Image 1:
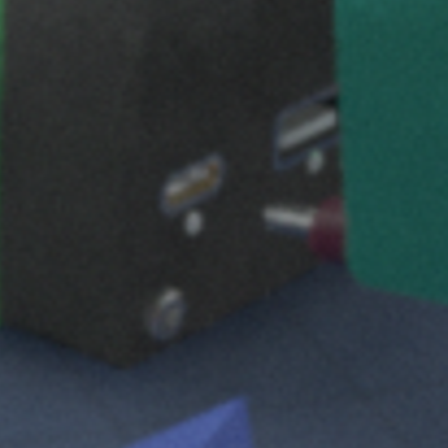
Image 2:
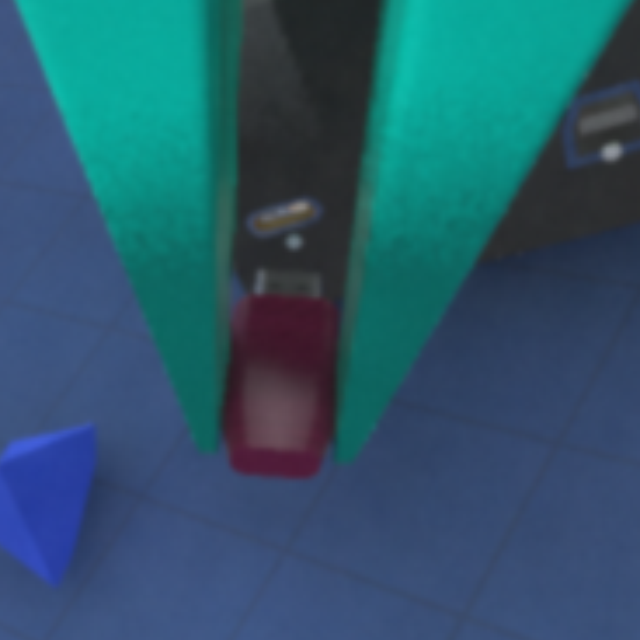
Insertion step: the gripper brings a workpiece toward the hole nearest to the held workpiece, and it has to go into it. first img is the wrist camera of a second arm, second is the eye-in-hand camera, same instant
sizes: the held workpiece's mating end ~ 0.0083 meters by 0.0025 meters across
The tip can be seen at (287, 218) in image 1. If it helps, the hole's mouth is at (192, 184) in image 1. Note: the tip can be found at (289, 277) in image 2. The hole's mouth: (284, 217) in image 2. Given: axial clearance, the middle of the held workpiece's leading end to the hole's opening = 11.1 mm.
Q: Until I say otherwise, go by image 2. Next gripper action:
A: Tilt the workpiece's back end 3° right and 6° to the far side, pivoting on its tip. Twist it 22° counterclockwise, as seen from its back end. Move the workpiece 0.8 mm left. Then slide it straight in.

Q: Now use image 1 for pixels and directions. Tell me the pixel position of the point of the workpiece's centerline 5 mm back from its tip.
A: (329, 227)

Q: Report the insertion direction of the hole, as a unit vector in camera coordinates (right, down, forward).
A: [-0.72, -0.31, 0.62]

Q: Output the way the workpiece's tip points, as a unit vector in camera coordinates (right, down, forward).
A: [-0.71, -0.20, 0.67]

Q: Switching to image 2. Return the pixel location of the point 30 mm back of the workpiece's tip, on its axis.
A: (275, 447)

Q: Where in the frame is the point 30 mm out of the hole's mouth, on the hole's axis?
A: (282, 390)

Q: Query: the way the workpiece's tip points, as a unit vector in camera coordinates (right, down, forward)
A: [0.10, -0.79, 0.61]

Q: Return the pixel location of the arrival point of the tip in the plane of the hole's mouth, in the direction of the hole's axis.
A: (289, 218)

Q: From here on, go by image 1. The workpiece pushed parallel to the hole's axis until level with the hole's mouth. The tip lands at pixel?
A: (196, 186)
